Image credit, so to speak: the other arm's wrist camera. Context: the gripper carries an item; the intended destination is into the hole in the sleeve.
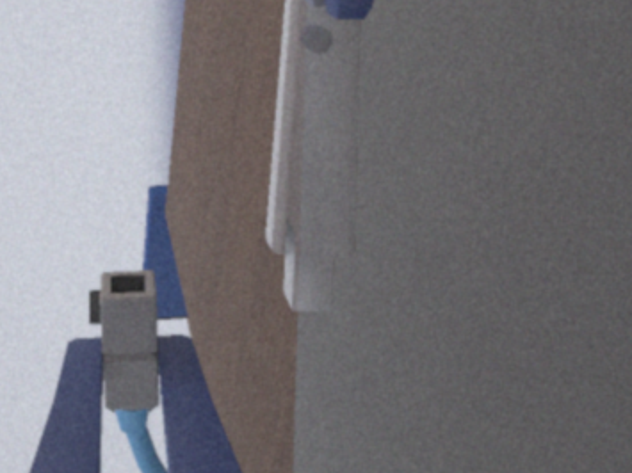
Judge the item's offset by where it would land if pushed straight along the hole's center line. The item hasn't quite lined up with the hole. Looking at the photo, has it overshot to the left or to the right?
It has overshot to the right.
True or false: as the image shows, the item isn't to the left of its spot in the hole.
True
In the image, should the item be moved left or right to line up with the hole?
Left
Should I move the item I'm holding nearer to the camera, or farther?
I should move it farther.
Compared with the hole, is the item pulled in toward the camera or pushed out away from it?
Pulled in
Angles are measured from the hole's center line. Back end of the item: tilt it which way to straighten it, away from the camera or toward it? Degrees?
Toward the camera, 2°
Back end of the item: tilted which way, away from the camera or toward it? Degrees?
Away from the camera, 2°
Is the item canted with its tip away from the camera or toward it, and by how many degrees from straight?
Tip toward the camera, 2°
